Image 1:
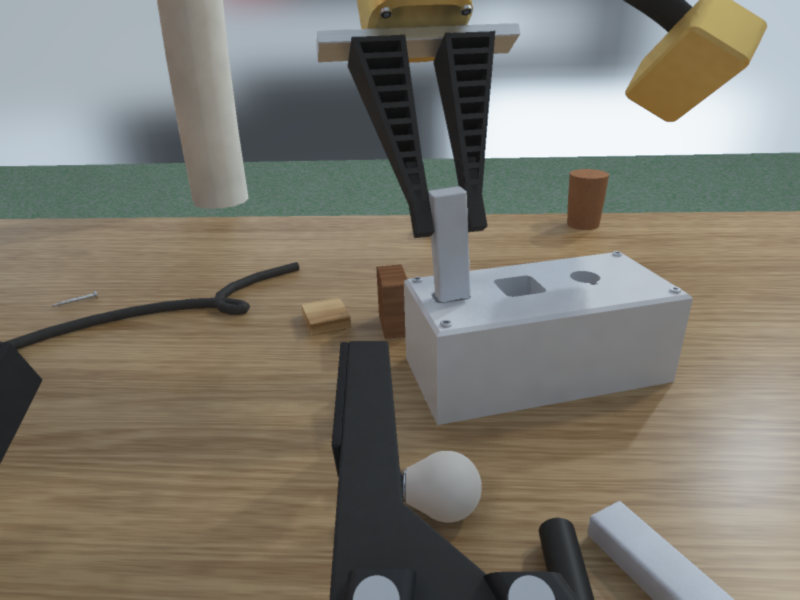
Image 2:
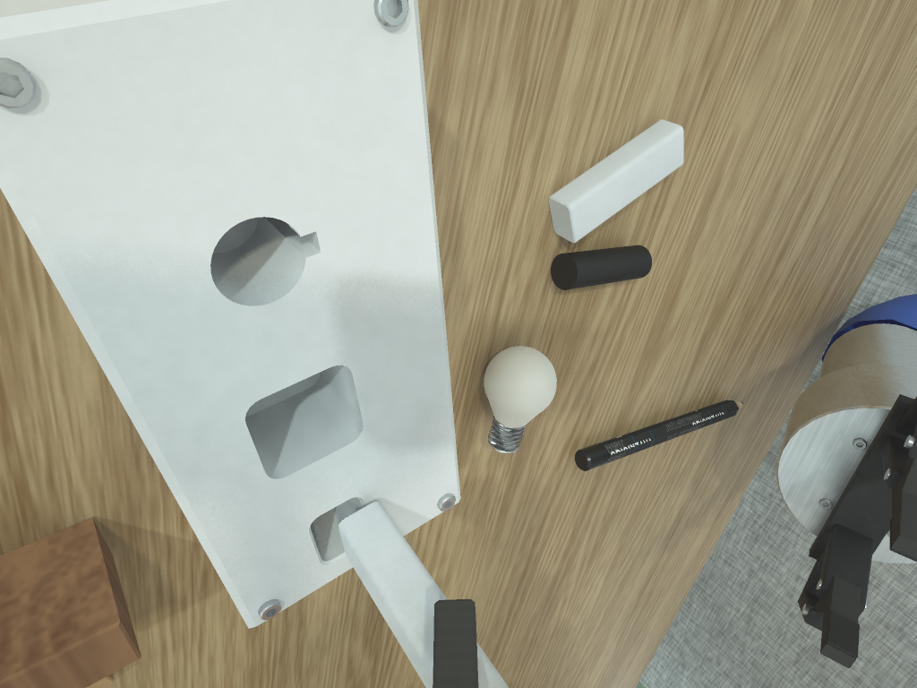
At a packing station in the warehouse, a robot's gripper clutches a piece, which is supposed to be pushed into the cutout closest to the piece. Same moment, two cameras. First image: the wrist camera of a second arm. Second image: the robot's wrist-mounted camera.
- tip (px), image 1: (452, 295)
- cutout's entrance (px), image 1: (450, 295)
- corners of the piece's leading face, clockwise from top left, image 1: (435, 294), (463, 288), (470, 297), (441, 302)
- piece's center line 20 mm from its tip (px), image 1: (450, 254)
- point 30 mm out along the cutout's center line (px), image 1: (450, 233)
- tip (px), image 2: (361, 528)
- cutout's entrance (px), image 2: (341, 531)
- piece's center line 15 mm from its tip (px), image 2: (396, 581)
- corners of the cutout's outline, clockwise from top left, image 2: (309, 523), (359, 495), (370, 539), (324, 566)
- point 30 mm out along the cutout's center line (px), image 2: (413, 644)
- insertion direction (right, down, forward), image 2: [-0.57, -0.50, 0.65]
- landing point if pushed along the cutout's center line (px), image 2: (358, 522)
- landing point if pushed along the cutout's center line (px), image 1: (452, 299)
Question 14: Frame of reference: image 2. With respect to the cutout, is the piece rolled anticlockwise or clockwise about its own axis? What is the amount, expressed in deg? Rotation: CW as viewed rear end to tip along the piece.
0°
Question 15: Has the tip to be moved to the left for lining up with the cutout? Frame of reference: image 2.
yes
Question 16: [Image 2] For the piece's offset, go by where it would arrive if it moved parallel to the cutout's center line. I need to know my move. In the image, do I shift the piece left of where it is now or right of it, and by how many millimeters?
Left of it, 3.9 mm
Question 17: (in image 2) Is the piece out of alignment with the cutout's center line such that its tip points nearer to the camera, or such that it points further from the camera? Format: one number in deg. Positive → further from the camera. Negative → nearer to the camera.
-3
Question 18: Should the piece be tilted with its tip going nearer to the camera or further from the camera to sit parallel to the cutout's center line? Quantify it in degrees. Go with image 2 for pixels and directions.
3° further
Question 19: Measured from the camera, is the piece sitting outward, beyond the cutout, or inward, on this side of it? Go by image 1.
Inward
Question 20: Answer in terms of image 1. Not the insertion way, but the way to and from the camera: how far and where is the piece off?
3.9 mm too close to the camera
